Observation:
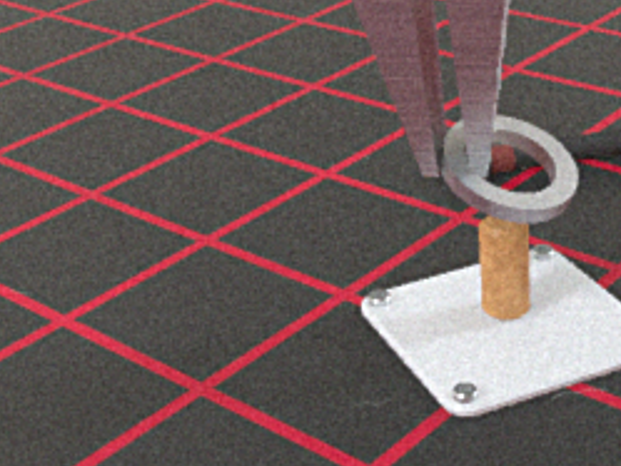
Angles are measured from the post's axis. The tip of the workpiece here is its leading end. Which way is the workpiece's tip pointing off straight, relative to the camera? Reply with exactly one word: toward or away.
away
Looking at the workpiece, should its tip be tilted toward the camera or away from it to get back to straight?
toward
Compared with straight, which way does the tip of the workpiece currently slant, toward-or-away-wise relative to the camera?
Away from the camera
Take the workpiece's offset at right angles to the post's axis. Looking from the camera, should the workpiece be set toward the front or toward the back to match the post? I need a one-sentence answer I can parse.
It should be set toward the front.
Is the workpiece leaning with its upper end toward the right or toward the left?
Its upper end is leaning toward the right.
